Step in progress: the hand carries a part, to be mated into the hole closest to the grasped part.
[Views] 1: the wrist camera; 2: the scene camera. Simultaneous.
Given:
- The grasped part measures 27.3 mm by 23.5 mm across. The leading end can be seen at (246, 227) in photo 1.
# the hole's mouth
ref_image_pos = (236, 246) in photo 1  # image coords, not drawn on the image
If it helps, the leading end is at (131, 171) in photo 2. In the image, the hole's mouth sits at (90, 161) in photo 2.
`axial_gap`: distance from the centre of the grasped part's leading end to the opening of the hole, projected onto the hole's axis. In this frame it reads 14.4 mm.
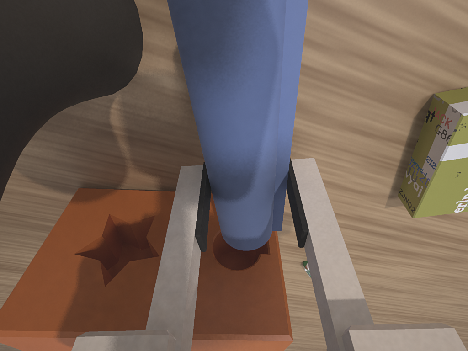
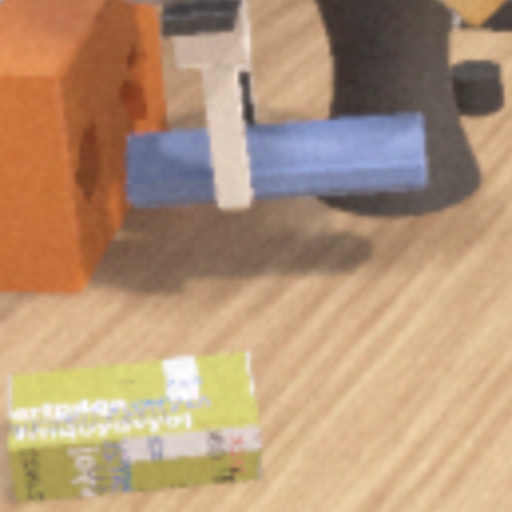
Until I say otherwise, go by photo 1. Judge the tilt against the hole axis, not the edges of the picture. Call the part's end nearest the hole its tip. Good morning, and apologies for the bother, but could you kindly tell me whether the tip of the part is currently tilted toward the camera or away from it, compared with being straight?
Away
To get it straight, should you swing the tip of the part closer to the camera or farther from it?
closer
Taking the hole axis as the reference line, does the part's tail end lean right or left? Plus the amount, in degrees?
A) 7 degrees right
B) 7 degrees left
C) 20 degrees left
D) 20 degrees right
B
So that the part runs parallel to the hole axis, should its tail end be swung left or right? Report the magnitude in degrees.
right, 7 degrees
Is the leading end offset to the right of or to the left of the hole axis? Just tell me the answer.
right
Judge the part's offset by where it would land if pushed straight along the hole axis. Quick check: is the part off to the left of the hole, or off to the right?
It's off to the right.
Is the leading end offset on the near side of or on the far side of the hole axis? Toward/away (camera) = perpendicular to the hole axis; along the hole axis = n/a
far side
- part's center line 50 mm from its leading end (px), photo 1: (239, 141)
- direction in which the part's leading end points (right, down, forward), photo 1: [0.08, 0.69, 0.72]
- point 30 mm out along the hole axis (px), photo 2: (181, 163)
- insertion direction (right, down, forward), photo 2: [-0.95, -0.03, 0.31]
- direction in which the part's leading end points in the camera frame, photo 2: [-0.98, 0.06, 0.21]
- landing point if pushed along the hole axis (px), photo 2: (87, 170)
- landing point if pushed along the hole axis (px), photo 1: (243, 244)
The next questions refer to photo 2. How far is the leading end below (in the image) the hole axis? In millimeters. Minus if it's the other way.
+3
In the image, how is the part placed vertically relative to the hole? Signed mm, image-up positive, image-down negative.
-3 mm
